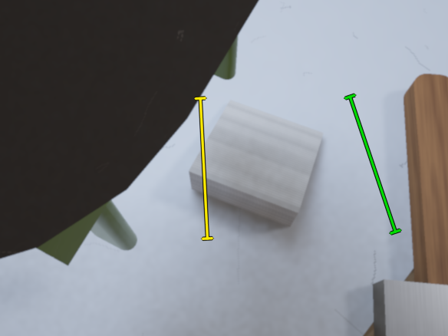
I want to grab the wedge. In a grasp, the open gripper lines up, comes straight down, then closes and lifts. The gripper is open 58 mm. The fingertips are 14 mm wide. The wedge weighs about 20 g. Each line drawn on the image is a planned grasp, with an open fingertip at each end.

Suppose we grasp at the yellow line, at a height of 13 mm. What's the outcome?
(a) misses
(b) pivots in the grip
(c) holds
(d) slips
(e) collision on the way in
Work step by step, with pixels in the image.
Open fingertips: (200, 98) and (207, 238)
Way in: clear.
The fingers overlap it by 8 mm from their tips.
They meet a corner or a slope.
That's too steep for friction to hold.
Answer: d
